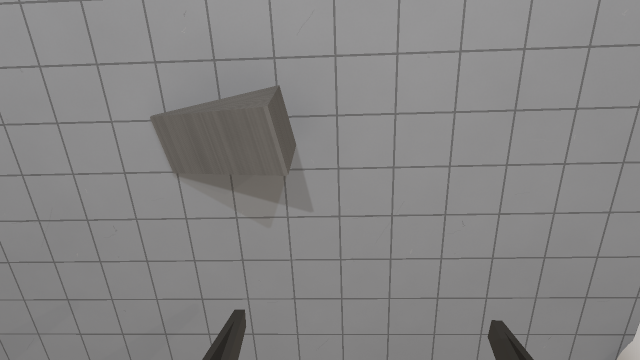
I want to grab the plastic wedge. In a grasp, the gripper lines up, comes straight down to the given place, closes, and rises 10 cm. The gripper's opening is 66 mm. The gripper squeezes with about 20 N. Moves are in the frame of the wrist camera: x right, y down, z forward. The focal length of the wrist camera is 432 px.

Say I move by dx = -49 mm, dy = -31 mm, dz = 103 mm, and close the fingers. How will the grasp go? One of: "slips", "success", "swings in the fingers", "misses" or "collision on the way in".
misses

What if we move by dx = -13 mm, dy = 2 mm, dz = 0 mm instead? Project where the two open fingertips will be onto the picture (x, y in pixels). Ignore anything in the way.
(196, 325) and (439, 335)
